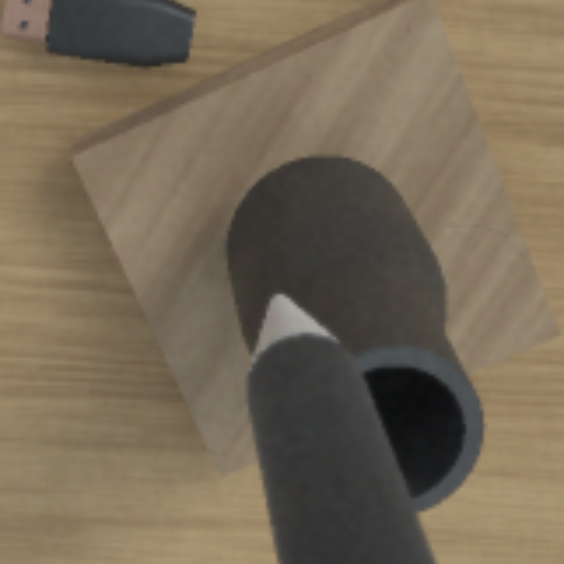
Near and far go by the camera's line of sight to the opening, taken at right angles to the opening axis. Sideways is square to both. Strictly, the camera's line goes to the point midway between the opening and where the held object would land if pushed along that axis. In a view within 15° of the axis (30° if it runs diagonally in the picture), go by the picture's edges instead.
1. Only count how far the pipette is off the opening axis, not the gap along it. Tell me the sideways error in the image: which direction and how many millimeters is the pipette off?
Left, 6.9 mm

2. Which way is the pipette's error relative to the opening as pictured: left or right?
Left

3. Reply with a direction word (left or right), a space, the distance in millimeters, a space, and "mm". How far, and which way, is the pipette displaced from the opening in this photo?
left 6.9 mm

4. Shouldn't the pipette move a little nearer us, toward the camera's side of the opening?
No

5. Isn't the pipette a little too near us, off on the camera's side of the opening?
Yes

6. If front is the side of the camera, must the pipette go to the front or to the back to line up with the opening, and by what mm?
To the back, 18.5 mm.

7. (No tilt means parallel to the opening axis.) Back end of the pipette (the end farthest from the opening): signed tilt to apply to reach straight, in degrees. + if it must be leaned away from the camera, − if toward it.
3°

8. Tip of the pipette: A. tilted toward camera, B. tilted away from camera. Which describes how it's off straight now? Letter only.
B
